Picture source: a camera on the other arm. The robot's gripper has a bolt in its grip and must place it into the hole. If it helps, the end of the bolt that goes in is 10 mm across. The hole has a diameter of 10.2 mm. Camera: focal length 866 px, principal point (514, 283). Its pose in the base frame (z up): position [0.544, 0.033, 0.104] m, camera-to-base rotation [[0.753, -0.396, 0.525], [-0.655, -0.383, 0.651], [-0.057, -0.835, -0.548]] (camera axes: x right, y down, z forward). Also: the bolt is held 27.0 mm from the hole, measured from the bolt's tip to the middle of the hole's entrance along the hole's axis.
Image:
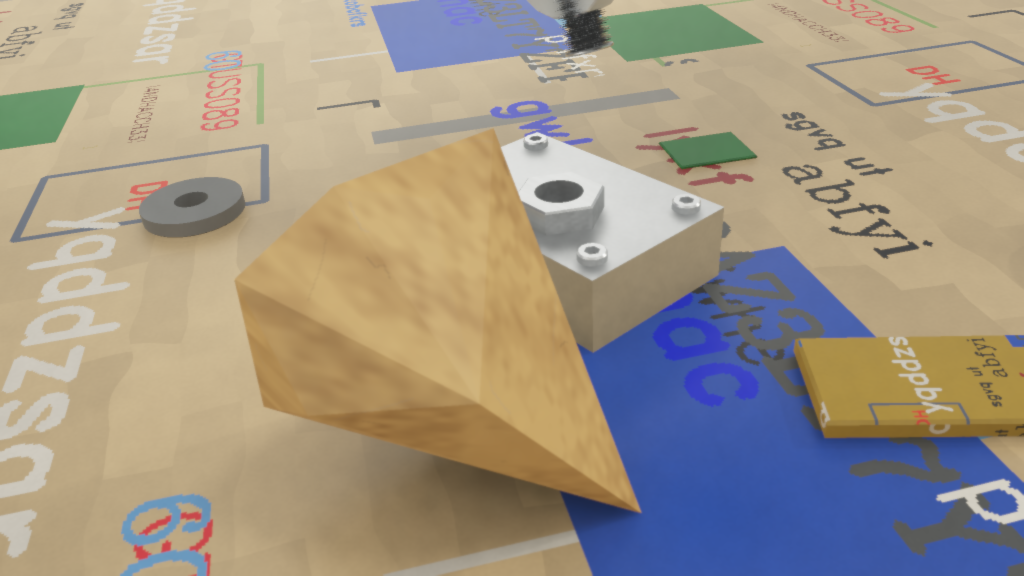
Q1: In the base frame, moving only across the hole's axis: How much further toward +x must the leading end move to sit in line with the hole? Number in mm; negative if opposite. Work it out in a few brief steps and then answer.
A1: Move to the right ≈ -6.7 mm, along [0.72, -0.69, 0.00]
Move away from the viewer ≈ -6.3 mm, along [0.69, 0.72, 0.00]
x: -6.7 × 0.72 + -6.3 × 0.69 = -9.2 mm
Answer: -9.2

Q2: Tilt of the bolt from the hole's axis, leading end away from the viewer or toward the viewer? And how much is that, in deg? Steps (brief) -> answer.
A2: If it were straight, the bolt would be seen about 72° from end-on
It's seen about 86° from end-on
Its rear end leans 86 - 72 = 14° away from the viewer, so its leading end points toward the viewer
Answer: 14° toward

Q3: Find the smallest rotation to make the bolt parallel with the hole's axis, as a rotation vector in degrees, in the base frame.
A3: [19, -1, 0]

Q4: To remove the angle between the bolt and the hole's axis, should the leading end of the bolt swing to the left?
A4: yes

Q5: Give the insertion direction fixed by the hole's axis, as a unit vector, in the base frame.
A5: [0.00, 0.00, -1.00]

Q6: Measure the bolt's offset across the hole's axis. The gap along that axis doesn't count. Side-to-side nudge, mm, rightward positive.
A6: -6.7 mm

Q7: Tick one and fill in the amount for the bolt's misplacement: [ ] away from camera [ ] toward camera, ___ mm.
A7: Away from camera, 6.3 mm
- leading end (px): (589, 51)
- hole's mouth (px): (558, 191)
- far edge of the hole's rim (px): (559, 180)
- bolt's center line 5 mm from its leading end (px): (584, 25)
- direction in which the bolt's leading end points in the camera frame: [0.25, 0.92, 0.30]
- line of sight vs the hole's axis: 63°
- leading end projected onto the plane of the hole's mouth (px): (591, 176)
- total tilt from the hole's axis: 19°
